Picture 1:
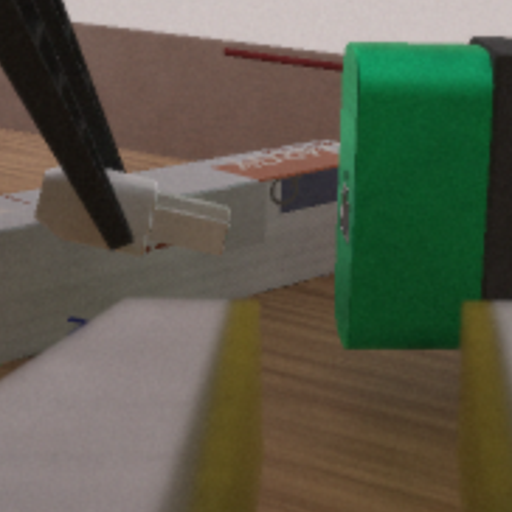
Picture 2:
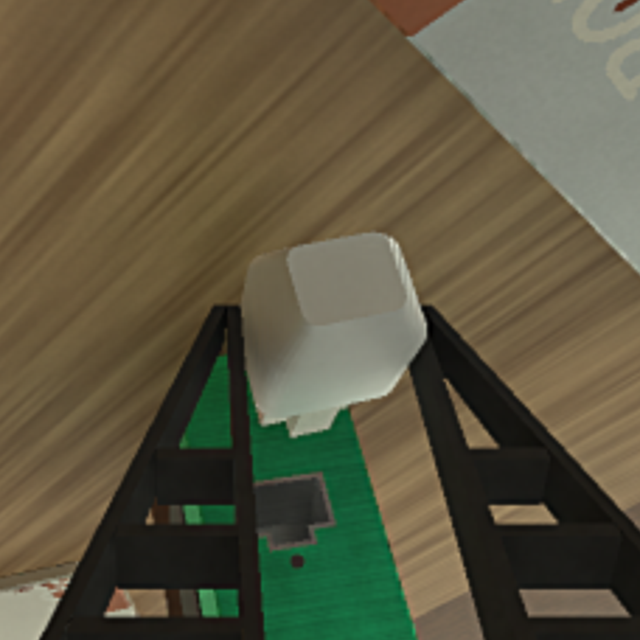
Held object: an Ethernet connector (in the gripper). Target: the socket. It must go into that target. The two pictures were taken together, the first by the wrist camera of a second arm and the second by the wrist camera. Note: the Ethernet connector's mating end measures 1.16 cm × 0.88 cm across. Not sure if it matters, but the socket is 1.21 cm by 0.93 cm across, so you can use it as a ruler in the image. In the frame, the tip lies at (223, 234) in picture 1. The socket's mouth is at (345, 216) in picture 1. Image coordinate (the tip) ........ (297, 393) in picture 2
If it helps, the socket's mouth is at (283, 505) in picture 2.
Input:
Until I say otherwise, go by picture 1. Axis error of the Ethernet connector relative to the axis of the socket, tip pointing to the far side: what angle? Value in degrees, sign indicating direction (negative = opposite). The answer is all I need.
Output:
4
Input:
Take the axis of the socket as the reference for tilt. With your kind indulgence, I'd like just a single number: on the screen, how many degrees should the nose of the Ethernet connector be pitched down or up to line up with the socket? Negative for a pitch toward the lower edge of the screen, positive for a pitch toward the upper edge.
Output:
+13°
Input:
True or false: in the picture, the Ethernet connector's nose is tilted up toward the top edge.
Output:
False
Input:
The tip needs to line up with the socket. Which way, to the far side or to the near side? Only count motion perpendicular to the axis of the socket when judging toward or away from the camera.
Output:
near side
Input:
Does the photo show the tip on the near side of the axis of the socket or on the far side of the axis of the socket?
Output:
far side
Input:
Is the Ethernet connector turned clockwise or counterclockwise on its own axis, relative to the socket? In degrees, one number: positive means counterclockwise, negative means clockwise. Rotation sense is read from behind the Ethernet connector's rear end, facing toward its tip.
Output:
4
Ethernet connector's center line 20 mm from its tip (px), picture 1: (125, 212)
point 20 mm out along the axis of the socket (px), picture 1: (246, 215)
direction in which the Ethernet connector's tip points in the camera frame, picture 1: [0.95, 0.22, 0.21]
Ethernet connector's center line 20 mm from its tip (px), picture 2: (320, 338)
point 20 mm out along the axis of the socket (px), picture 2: (295, 438)
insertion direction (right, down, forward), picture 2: [-0.01, 0.62, 0.78]
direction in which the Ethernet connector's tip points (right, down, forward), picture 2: [-0.04, 0.43, 0.90]
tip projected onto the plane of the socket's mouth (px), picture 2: (283, 478)
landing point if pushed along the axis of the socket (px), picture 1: (343, 235)
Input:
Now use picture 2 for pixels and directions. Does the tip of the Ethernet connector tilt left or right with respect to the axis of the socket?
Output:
left
